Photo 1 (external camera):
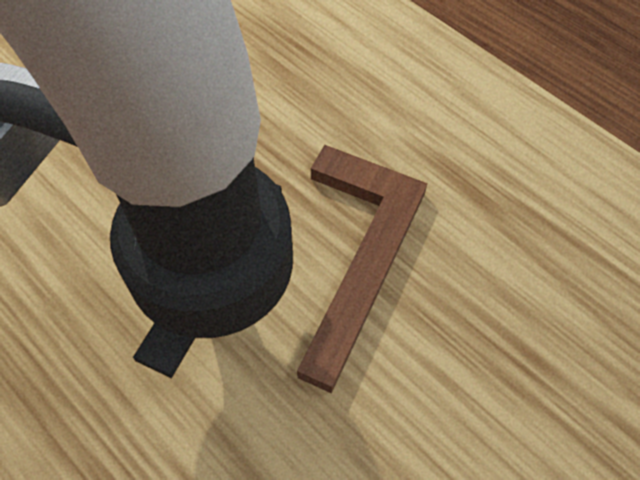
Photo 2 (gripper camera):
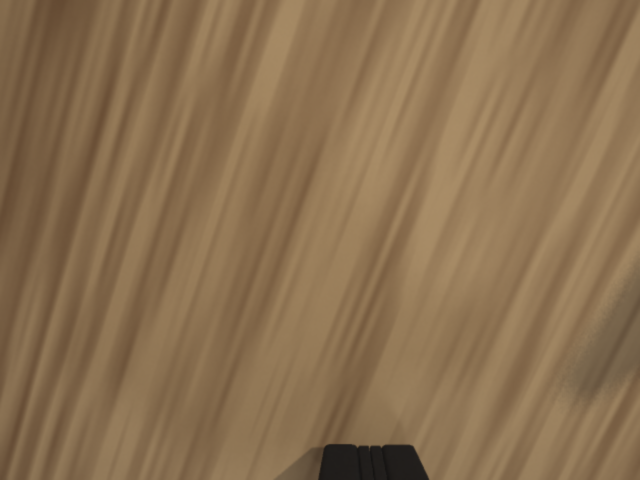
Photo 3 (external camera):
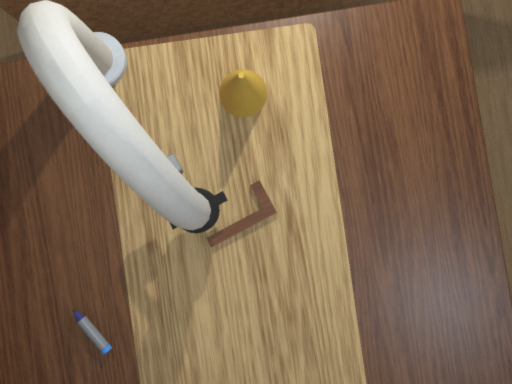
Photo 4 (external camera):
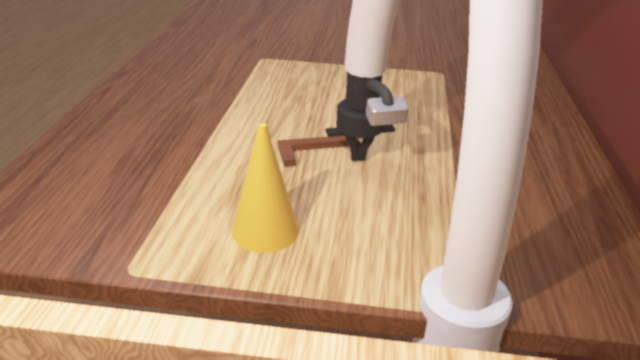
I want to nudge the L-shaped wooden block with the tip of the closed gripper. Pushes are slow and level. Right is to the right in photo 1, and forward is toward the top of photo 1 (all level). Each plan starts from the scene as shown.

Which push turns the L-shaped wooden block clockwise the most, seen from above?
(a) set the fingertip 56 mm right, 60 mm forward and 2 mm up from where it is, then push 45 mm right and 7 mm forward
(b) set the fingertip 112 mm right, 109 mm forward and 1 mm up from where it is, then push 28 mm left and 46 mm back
(a)

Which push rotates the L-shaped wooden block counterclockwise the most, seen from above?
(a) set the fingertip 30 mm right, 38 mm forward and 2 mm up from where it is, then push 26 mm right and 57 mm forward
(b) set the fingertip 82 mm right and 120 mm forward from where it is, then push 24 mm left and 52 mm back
(b)

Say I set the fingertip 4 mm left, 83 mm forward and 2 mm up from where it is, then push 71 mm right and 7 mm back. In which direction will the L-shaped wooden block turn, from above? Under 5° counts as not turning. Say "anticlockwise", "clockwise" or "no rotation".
clockwise

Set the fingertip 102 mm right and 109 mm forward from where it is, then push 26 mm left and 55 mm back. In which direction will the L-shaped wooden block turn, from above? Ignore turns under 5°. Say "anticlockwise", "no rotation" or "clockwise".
no rotation

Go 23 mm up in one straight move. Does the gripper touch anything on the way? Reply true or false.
false

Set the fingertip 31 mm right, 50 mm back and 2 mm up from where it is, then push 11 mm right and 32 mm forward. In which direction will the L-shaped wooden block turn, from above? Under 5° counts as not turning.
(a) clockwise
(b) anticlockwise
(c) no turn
c

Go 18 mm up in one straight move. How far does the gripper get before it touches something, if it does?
All the way

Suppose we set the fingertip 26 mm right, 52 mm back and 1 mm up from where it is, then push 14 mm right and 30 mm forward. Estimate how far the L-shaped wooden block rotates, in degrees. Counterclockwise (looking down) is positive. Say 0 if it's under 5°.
0

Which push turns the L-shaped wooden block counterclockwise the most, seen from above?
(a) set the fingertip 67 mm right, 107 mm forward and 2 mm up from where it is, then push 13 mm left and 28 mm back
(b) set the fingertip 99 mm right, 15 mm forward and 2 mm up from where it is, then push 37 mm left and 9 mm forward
(a)

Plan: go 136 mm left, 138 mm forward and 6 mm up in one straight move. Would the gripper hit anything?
No
